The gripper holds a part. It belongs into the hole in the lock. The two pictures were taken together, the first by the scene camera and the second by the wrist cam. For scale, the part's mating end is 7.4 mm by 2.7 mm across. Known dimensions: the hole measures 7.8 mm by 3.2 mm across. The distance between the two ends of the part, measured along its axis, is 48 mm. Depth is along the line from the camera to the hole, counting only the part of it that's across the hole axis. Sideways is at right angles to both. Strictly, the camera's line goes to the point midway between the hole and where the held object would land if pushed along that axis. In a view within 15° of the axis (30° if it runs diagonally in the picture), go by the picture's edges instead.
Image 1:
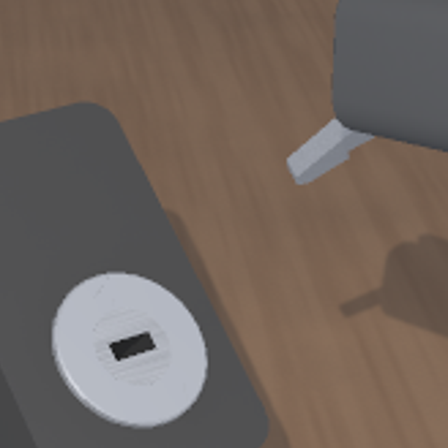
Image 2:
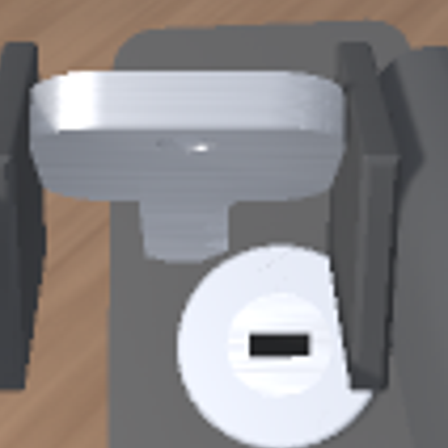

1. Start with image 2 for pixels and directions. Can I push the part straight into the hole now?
No. Swing the part's tail end 7 deg to the left, pivoting on its tip. Move the part 4 mm to the right. Then guide it straight in.
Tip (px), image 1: [298, 174]
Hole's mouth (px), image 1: [132, 346]
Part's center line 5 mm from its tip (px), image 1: [321, 155]
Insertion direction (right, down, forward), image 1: [-0.28, 0.45, 0.85]
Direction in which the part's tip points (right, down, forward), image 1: [-0.39, 0.47, 0.79]
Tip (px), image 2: [186, 248]
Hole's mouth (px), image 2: [279, 344]
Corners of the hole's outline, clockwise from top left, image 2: [248, 333], [309, 332], [310, 356], [248, 357]
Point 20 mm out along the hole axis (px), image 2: [266, 320]
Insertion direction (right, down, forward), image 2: [0.13, 0.28, 0.95]
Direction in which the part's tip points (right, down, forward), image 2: [0.00, 0.27, 0.96]
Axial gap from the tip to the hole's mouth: 62 mm
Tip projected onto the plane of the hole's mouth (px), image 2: [248, 344]
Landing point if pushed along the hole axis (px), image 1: [112, 352]
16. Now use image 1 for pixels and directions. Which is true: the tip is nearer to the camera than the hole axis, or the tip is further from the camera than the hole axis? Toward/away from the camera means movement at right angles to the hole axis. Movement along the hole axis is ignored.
Nearer
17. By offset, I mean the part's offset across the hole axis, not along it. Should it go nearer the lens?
No
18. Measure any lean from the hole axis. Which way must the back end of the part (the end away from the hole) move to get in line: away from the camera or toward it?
Toward it
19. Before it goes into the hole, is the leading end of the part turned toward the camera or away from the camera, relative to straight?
toward
